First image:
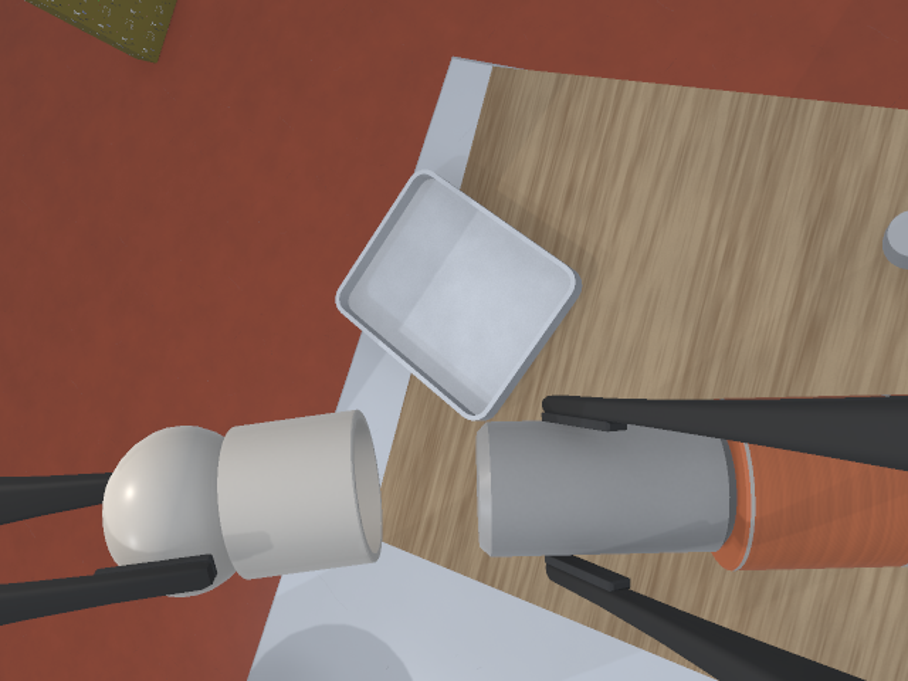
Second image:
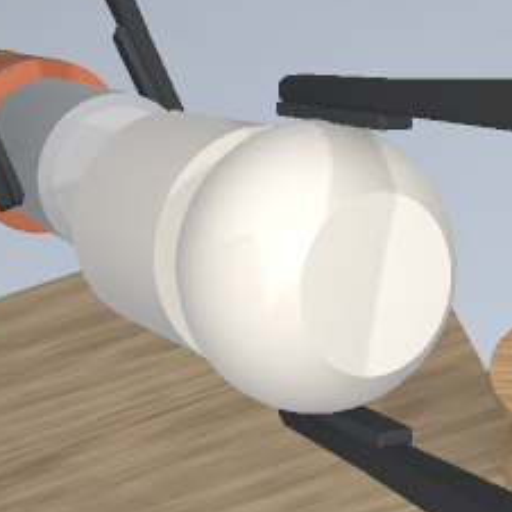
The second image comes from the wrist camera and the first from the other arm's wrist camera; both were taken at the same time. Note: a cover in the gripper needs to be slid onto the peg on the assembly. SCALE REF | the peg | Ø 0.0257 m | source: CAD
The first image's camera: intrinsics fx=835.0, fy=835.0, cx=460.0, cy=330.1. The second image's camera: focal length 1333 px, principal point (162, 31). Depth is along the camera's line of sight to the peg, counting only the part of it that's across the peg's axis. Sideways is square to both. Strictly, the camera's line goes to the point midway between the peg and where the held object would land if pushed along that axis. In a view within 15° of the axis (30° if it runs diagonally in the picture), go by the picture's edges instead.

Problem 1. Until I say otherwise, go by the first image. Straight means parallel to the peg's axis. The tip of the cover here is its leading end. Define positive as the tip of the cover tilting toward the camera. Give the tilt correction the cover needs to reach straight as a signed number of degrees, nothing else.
-3.7

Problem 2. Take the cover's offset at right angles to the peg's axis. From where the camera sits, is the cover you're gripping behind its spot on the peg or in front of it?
Behind

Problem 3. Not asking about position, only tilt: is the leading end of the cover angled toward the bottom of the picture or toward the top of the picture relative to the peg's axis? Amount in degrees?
6.3° up
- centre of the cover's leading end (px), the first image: (368, 484)
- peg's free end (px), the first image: (478, 488)
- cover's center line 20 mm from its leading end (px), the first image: (268, 498)
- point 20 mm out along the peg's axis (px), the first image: (374, 491)
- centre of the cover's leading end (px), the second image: (169, 217)
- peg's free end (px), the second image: (121, 176)
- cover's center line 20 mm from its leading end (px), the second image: (242, 240)
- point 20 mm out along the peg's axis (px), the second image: (164, 194)
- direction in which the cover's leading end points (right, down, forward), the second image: [-0.45, -0.02, 0.89]
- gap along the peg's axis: 22 mm
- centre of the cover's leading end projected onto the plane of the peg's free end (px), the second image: (122, 196)
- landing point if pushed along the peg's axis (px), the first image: (477, 482)

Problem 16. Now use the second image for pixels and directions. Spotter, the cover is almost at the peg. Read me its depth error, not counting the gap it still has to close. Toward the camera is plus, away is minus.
-1 mm
